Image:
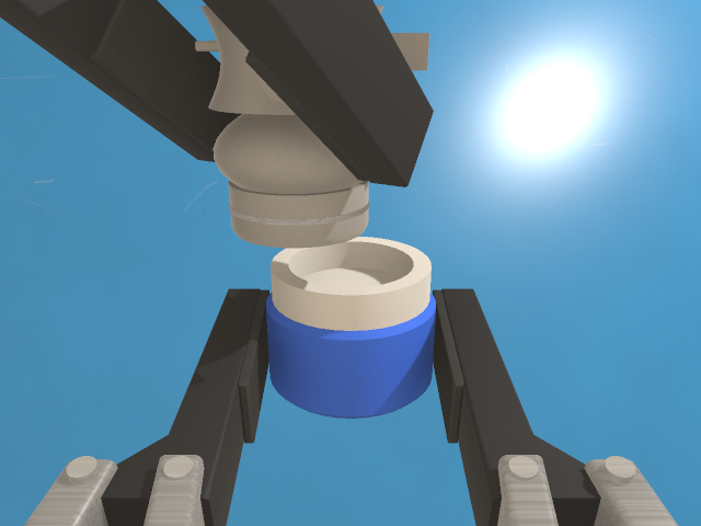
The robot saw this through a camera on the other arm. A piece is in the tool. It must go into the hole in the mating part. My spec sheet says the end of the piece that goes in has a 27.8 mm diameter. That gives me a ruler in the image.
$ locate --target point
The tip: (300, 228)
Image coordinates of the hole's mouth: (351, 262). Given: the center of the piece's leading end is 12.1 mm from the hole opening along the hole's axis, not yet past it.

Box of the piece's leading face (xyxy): [235, 211, 364, 248]
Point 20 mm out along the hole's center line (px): (351, 176)
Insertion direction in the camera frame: [0.00, 0.93, 0.38]
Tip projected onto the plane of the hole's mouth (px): (302, 282)
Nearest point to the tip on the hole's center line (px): (351, 211)
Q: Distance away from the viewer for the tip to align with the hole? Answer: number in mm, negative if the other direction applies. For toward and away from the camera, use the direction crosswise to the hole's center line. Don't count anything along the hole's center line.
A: 11.2
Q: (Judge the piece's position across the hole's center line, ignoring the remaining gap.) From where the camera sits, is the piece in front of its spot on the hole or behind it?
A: in front
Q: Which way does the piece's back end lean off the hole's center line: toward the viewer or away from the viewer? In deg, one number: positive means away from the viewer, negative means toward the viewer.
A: 2
